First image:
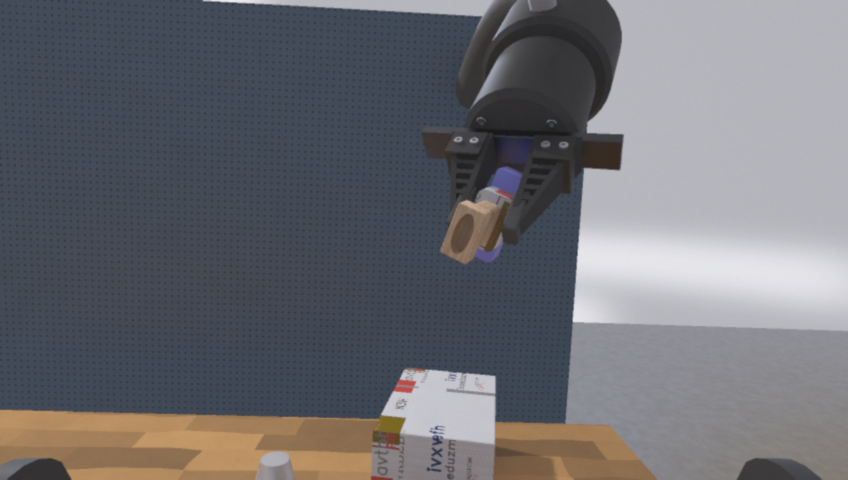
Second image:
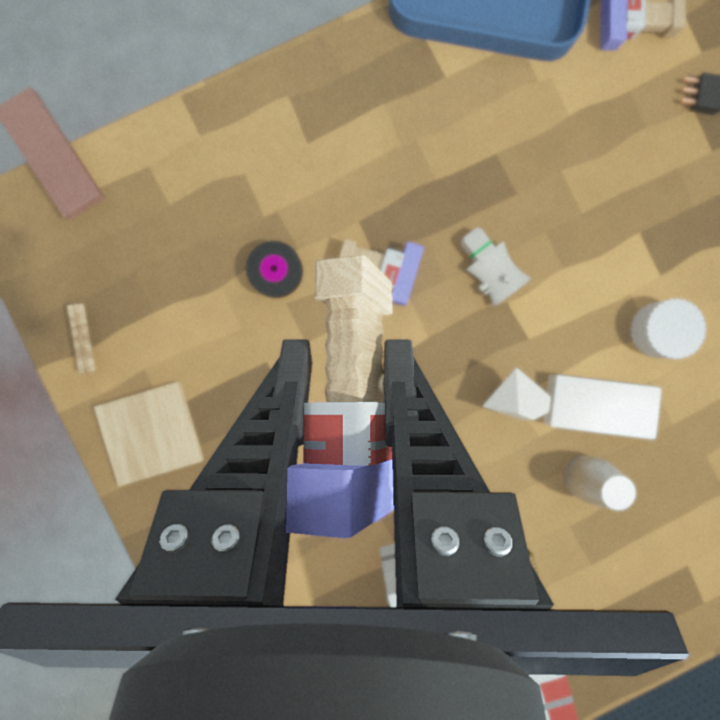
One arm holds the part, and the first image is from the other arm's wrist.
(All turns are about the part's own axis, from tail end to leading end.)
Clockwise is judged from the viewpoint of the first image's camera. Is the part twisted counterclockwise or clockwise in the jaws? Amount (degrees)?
clockwise, 19 degrees

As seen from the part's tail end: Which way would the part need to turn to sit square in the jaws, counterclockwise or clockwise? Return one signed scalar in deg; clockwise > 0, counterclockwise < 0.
19

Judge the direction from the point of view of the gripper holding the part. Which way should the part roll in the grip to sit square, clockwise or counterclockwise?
clockwise

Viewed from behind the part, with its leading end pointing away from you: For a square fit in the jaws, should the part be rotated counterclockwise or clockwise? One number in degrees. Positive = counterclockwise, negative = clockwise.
-19
